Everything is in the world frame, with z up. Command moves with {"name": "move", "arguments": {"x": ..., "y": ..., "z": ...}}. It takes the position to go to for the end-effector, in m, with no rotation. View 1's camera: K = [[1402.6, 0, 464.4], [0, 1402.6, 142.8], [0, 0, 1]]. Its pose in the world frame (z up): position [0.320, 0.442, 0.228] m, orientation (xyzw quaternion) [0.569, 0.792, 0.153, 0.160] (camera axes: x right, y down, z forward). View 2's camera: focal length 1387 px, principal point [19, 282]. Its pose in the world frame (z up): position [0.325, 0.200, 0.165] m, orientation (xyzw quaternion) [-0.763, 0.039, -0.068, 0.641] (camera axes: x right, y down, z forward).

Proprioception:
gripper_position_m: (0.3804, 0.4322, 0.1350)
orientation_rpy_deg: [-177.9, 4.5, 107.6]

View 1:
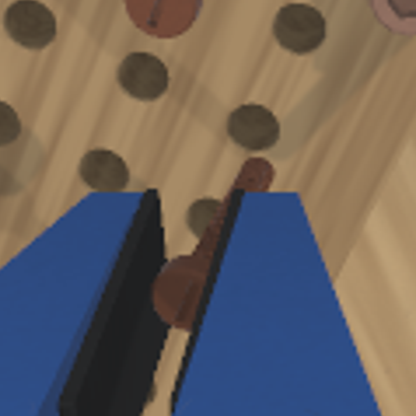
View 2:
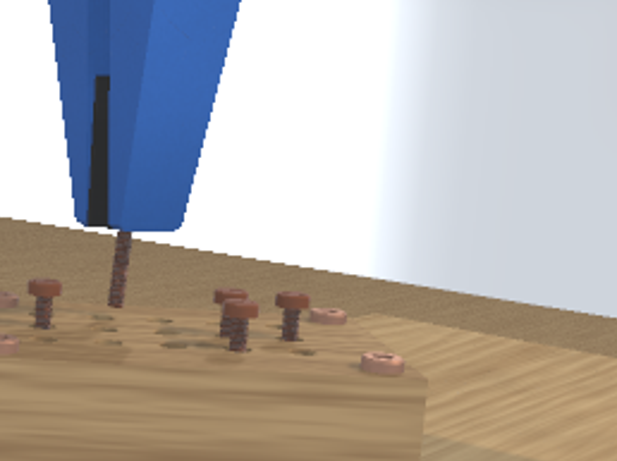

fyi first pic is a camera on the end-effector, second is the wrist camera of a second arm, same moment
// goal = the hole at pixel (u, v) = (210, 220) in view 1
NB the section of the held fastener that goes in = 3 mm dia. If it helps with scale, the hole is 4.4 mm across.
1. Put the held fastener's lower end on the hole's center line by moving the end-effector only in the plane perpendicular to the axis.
{"name": "move", "arguments": {"x": 0.3877, "y": 0.4291, "z": 0.1350}}
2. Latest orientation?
[-177.9, 4.5, 107.6]
